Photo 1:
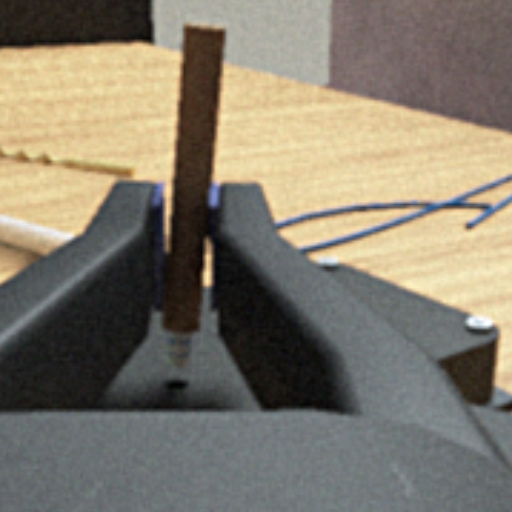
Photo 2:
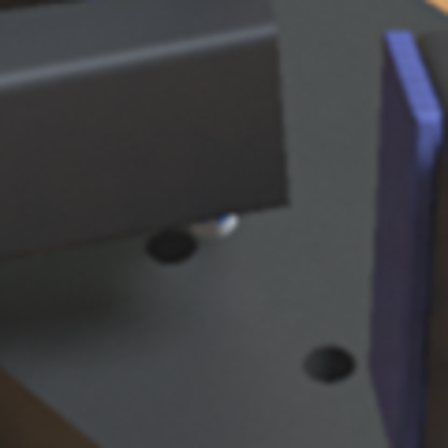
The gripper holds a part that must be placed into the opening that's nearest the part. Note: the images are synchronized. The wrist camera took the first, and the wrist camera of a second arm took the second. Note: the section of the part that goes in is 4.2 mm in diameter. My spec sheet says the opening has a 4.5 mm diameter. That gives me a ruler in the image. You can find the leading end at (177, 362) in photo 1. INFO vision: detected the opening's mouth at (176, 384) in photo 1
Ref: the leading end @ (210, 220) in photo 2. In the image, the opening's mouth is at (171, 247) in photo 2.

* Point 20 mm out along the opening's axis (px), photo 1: (174, 280)
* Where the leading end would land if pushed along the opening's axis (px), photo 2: (211, 244)
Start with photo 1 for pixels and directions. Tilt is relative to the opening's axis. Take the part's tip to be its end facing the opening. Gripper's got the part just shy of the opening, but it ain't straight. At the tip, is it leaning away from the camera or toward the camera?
Toward
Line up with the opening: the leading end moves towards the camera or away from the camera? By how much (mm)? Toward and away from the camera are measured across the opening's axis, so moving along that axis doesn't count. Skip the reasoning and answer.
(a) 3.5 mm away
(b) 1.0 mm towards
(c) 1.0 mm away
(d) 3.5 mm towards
d
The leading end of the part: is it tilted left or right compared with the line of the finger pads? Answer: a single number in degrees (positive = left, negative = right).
5
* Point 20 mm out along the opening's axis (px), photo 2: (161, 70)
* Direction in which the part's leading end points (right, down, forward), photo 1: [-0.11, 0.95, 0.30]
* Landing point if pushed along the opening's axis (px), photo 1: (178, 376)
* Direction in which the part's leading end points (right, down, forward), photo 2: [-0.02, 0.63, 0.78]
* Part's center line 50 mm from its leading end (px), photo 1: (200, 86)
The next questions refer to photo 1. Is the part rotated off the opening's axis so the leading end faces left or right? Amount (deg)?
Left, 5 degrees
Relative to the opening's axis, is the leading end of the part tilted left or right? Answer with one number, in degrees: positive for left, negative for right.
5
